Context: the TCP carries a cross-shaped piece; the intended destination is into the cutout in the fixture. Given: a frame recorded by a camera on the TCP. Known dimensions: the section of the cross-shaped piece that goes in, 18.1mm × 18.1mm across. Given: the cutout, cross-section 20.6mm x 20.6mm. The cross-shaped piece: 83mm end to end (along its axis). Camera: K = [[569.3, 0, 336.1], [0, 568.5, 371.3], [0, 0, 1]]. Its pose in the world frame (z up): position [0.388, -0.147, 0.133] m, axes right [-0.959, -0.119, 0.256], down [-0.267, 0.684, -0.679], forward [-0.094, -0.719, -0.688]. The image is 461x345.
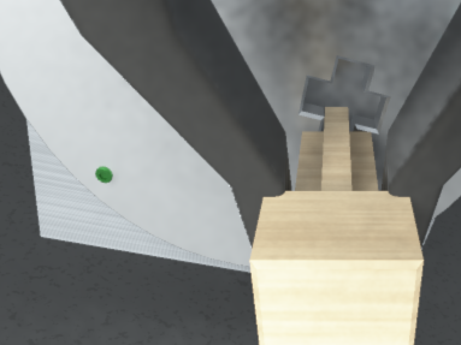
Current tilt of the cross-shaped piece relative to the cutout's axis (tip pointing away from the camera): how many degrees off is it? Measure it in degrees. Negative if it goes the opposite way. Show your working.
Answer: If it were straight, the cross-shaped piece would be seen about 25° from end-on
It's seen about 20° from end-on
Its rear end leans 25 - 20 = 5° toward the camera, so its tip points away from the camera
=> 5

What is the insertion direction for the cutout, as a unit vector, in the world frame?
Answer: [0.19, -0.98, 0.00]

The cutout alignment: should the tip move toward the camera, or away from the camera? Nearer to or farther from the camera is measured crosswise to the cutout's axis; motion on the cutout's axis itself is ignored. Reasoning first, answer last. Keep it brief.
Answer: Tip at [336, 142], cutout at [344, 105]
Gap along the axis ≈ 2.4 mm
Pushed straight in, it lands at [336, 138]
Its miss has a component of 30.8 px away from the camera
Scale that way ≈ 3.77 px/mm
Offset = 30.8 / 3.77 = 8.2 mm
=> toward

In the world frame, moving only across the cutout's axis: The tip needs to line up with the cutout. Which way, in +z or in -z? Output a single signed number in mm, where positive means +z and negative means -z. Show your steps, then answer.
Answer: Move right ≈ 3.6 mm, along [-0.89, -0.17, 0.42]
Move away from the camera ≈ -8.2 mm, along [-0.41, -0.08, -0.91]
z: 3.6 × 0.42 + -8.2 × -0.91 = 9.0 mm
=> 9.0

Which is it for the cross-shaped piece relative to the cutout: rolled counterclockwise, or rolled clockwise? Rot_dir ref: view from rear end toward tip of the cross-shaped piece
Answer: counterclockwise

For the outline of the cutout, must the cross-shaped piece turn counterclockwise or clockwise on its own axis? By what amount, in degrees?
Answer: clockwise, 15 degrees

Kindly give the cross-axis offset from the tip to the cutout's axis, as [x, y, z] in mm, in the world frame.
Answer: [0.1, 0.0, 8.9]

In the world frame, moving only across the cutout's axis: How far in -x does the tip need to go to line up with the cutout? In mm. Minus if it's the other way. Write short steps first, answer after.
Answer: Move right ≈ 3.6 mm, along [-0.89, -0.17, 0.42]
Move away from the camera ≈ -8.2 mm, along [-0.41, -0.08, -0.91]
x: 3.6 × -0.89 + -8.2 × -0.41 = 0.2 mm
=> -0.2

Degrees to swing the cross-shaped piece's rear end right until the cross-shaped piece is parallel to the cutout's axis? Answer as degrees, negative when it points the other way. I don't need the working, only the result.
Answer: 3

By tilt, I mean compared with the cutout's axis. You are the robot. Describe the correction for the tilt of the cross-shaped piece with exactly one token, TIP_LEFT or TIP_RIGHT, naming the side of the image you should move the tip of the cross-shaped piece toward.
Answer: TIP_LEFT

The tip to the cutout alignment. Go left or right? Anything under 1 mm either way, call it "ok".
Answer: right

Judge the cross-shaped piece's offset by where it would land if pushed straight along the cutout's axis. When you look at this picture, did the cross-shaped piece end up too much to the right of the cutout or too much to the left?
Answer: left

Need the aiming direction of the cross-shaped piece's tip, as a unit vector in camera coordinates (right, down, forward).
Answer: [0.00, -0.67, 0.74]

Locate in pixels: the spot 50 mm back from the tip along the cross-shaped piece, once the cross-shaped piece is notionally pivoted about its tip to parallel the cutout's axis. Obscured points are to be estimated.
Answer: [352, 250]

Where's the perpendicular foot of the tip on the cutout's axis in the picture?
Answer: [344, 109]
